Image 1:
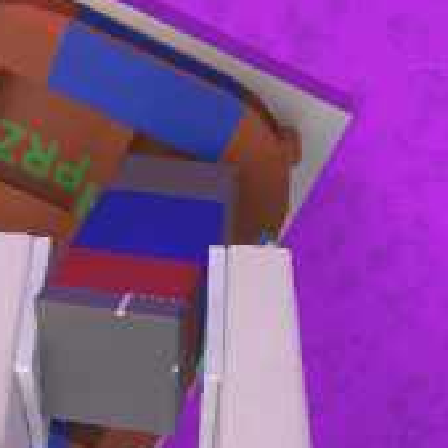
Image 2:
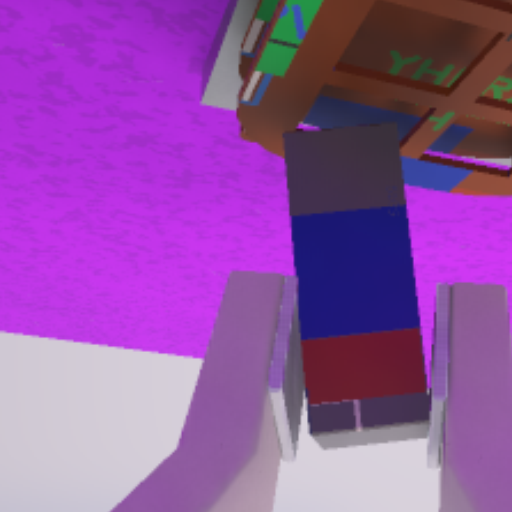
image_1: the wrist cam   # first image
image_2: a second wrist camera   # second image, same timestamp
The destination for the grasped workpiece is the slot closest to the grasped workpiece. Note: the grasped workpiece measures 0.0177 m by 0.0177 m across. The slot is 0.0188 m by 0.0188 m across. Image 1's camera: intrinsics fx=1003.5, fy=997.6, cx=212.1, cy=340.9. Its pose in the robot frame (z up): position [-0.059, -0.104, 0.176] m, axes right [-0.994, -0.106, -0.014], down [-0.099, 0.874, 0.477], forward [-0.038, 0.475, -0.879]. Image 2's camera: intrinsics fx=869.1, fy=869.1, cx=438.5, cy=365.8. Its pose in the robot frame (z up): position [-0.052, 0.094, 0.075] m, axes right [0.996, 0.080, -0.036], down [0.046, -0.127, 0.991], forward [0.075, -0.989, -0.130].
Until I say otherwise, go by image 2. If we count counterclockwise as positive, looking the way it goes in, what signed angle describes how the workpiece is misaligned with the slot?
22°
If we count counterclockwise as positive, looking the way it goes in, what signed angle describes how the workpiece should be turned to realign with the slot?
-22°
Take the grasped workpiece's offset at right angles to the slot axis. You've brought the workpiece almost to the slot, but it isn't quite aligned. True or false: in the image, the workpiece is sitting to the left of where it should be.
True
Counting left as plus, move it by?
-3 mm
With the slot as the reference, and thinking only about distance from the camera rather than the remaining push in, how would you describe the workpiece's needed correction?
Closer to the camera
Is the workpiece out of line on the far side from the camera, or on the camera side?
On the far side from the camera, 1 mm.
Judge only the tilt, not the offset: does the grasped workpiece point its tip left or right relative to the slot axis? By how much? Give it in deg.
7 degrees left
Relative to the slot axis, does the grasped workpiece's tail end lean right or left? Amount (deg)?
7 degrees right
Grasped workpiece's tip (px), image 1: (181, 209)
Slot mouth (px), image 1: (165, 200)
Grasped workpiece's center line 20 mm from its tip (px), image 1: (154, 267)
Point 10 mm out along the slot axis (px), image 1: (160, 226)
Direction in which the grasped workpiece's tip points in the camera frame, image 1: [0.17, -0.53, 0.83]
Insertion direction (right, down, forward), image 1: [0.05, -0.54, 0.84]
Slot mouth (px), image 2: (362, 122)
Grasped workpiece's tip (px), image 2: (344, 151)
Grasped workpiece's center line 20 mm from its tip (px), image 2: (355, 266)
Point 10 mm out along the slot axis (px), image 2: (361, 179)
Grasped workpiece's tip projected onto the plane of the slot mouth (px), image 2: (344, 124)
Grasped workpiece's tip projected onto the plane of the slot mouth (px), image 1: (183, 197)
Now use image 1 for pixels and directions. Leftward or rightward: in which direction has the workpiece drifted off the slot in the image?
Rightward
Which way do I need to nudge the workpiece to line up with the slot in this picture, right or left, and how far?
Left, 3 mm
